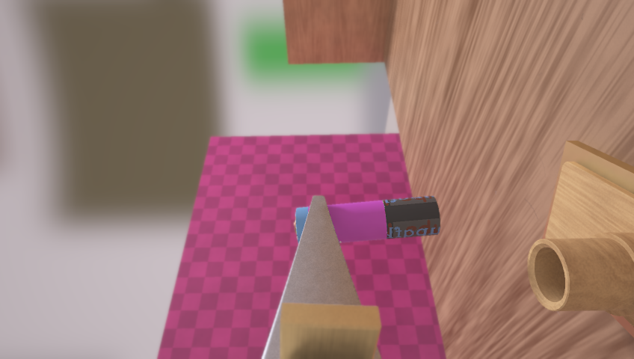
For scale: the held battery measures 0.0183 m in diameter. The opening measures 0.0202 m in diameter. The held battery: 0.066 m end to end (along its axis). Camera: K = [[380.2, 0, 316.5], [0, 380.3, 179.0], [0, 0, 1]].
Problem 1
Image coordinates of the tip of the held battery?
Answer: (435, 215)
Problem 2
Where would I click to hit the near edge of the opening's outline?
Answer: (562, 276)
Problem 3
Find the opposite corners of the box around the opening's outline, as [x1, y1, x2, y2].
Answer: [531, 247, 562, 302]
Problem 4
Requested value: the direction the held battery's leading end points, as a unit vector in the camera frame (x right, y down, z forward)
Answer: [0.99, -0.09, -0.06]
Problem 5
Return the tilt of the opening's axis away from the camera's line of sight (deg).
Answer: 60
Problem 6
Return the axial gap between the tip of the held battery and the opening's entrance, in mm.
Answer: 30.9
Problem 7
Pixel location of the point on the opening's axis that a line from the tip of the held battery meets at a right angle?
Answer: (463, 275)
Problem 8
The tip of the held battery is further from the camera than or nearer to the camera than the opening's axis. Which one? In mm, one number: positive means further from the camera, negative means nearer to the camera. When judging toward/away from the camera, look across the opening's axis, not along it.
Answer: 30.5
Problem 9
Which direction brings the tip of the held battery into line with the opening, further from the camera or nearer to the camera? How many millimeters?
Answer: 30.5 mm nearer
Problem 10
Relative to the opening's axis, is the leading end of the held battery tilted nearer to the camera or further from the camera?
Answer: nearer
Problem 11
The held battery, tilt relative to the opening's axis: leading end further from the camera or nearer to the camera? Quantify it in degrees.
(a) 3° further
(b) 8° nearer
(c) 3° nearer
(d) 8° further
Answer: c
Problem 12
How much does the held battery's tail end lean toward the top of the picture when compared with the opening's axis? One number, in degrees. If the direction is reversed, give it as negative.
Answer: -4
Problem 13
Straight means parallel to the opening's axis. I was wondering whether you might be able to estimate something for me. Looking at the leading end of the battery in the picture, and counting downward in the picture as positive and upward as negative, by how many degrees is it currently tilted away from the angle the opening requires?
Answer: -4°
